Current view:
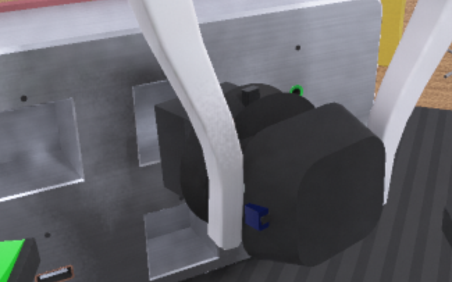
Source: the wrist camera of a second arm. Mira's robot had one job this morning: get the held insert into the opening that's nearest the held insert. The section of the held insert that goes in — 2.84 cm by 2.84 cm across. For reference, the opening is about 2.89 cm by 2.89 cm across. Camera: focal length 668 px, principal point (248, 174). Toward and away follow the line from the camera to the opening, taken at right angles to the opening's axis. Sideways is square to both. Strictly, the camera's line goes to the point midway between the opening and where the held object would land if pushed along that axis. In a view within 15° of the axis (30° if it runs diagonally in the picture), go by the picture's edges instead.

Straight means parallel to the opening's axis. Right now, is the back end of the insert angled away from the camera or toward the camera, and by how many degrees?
Away from the camera, 5 degrees

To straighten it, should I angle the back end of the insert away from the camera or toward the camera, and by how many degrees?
Toward the camera, 5 degrees

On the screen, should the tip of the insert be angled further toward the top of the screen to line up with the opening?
Yes

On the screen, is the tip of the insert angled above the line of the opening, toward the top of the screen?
No

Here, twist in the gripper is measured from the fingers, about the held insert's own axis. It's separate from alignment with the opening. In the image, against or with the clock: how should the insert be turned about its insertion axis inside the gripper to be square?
with the clock

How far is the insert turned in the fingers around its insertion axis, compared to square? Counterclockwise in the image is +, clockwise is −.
5°

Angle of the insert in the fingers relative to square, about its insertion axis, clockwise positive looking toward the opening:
-5°

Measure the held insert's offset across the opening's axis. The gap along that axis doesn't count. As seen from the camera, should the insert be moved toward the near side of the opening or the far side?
far

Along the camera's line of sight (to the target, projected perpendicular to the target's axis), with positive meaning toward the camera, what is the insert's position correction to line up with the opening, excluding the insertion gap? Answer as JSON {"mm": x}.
{"mm": -2.7}
